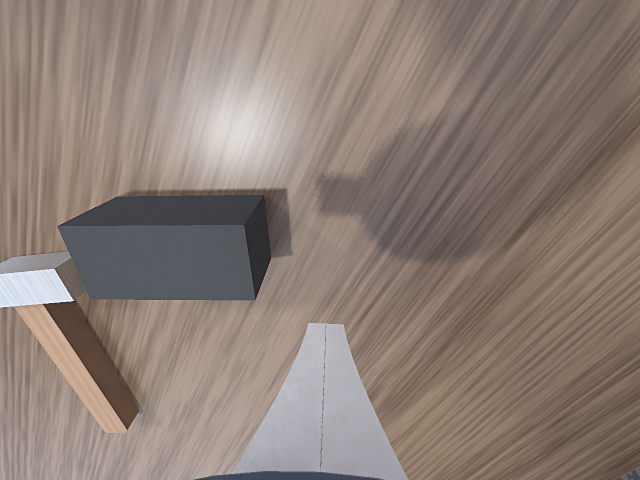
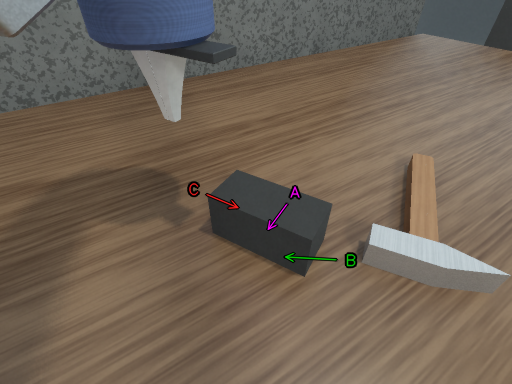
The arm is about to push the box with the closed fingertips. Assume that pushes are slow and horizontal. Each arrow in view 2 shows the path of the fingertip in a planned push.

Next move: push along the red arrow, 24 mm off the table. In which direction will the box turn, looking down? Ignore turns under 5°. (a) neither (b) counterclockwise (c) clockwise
a
